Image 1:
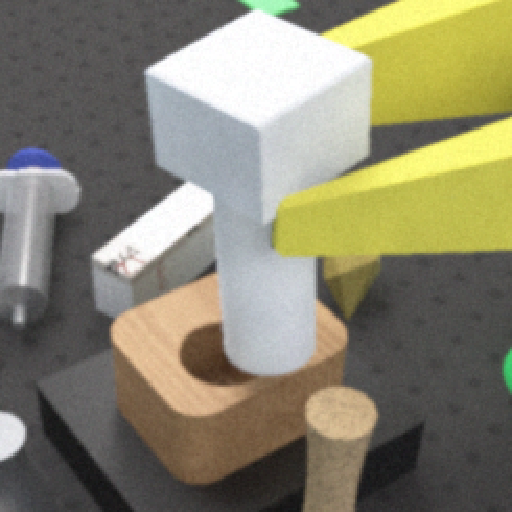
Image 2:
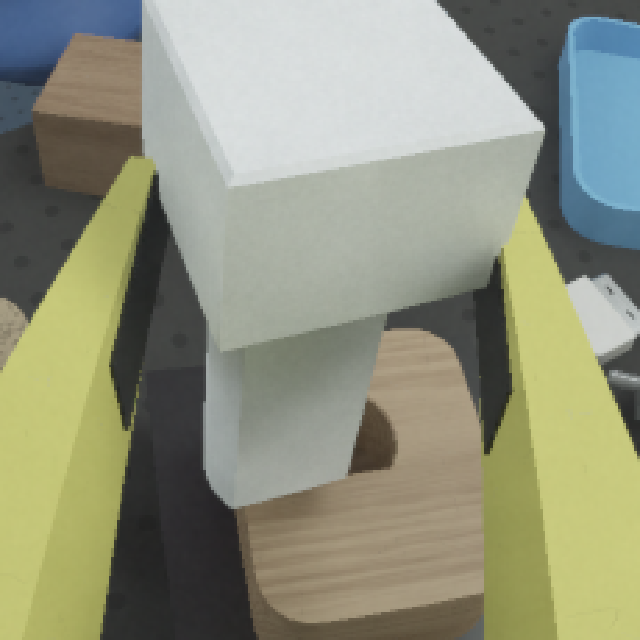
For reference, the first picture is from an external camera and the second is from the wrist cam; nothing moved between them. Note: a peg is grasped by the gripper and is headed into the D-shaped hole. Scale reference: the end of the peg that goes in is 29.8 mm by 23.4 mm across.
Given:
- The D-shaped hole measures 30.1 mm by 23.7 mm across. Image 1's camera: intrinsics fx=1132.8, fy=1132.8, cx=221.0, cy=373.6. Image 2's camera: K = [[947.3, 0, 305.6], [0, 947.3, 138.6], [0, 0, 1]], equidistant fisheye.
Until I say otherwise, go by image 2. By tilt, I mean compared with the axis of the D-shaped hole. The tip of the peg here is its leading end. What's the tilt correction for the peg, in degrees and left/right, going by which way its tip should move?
2° right
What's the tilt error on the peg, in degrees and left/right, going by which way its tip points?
2° left
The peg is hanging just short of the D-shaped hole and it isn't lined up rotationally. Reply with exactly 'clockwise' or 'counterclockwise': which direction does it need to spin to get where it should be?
clockwise
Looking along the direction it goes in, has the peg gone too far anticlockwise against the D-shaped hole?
Yes
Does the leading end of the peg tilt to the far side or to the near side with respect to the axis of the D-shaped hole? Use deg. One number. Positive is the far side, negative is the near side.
-4
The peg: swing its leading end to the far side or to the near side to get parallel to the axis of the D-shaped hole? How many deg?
4 deg to the far side
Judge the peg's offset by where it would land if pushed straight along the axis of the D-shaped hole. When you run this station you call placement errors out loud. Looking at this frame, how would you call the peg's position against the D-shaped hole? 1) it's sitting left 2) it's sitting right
1
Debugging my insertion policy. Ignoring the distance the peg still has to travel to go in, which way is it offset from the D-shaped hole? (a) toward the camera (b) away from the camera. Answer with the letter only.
a
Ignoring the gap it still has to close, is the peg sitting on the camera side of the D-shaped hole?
Yes
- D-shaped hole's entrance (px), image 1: [224, 352]
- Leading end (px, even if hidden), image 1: [270, 344]
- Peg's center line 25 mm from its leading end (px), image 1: [267, 286]
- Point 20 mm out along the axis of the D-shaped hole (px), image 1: [225, 308]
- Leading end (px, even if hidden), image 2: [275, 462]
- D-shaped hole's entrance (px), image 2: [328, 441]
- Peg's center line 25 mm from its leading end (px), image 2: [285, 393]
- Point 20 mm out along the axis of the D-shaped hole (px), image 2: [335, 395]
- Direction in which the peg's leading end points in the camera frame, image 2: [-0.10, 0.77, 0.63]
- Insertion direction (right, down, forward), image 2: [-0.06, 0.73, 0.68]
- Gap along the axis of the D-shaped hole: 10.2 mm
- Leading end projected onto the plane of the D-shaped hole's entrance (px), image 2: [274, 483]
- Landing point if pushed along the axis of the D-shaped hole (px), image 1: [269, 366]
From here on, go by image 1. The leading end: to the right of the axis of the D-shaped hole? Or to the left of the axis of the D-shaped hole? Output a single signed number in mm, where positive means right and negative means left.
15.0
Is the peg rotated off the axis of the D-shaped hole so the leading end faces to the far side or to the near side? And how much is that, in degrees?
0 deg
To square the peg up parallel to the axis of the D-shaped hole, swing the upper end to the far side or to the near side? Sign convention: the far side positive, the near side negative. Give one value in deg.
0
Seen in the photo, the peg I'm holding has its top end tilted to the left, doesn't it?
Yes
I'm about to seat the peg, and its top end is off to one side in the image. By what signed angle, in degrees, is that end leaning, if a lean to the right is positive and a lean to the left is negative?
-4°
